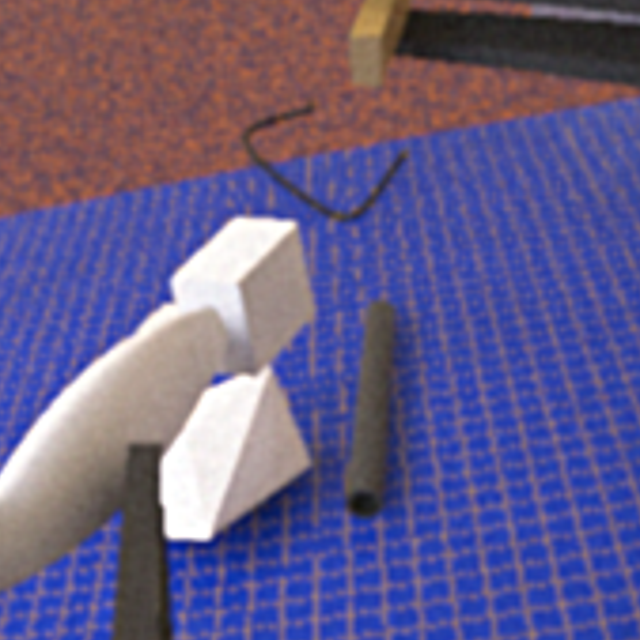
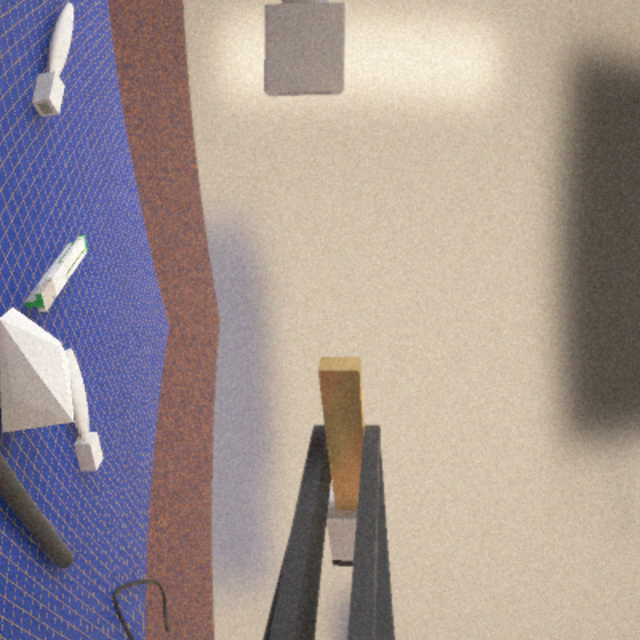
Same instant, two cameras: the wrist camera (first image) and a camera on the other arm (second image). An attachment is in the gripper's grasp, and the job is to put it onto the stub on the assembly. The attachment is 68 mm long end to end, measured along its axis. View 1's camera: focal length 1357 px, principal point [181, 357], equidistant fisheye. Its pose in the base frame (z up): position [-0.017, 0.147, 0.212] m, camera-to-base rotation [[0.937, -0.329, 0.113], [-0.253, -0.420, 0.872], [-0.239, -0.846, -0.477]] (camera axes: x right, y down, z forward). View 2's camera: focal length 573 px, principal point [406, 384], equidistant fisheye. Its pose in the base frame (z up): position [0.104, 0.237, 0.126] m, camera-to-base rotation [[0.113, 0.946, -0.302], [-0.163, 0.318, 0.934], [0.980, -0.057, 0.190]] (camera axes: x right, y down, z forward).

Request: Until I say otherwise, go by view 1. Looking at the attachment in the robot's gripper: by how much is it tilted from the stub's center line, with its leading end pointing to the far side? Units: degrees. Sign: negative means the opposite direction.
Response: -5.1
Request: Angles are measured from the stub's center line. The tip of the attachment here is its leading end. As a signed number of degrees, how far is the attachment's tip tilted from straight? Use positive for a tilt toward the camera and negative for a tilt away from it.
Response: +5.1°
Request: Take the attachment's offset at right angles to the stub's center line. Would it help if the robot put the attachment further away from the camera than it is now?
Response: No
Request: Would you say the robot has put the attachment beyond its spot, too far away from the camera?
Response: Yes
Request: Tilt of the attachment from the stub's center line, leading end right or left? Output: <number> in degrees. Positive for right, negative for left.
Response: 14.6
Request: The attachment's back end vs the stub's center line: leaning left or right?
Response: Left
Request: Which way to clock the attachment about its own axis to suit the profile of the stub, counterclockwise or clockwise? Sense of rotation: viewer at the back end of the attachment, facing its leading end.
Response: Clockwise
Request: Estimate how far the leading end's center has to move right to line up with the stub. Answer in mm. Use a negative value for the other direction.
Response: 0.9
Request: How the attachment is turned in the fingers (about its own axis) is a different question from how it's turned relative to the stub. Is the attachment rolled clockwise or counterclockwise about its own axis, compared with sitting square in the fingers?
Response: Counterclockwise
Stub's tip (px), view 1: [365, 60]
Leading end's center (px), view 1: [276, 265]
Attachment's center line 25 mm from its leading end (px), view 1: [183, 361]
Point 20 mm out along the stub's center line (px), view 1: [346, 110]
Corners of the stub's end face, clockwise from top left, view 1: [350, 35], [380, 36], [381, 86], [351, 84]
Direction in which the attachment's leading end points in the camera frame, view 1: [0.52, -0.54, 0.66]
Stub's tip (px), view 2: [339, 363]
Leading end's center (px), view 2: [304, 93]
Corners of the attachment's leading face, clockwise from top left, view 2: [264, 92], [345, 90], [341, 94], [267, 96]
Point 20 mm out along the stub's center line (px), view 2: [333, 290]
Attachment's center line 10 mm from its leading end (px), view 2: [304, 43]
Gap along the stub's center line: 62.5 mm
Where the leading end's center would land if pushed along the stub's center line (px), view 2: [325, 357]
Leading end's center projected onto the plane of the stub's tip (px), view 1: [353, 78]
